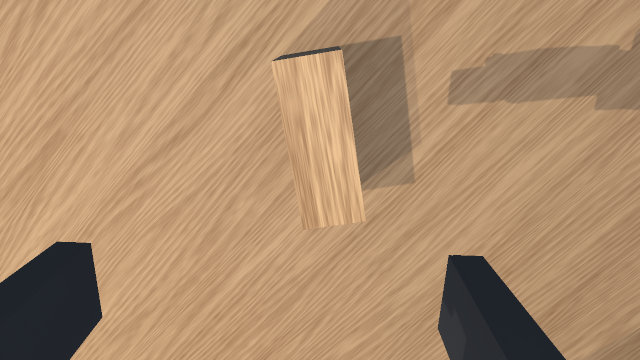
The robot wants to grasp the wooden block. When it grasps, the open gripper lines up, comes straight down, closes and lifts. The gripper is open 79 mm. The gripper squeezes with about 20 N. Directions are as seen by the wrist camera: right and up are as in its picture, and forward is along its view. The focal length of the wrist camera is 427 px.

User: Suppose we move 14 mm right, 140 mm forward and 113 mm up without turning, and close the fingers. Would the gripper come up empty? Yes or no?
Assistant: Yes

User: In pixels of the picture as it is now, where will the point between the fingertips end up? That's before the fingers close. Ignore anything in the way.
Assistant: (323, 21)

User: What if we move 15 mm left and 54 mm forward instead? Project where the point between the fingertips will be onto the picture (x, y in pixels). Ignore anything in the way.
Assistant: (244, 248)

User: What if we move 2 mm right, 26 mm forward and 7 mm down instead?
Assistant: (287, 287)
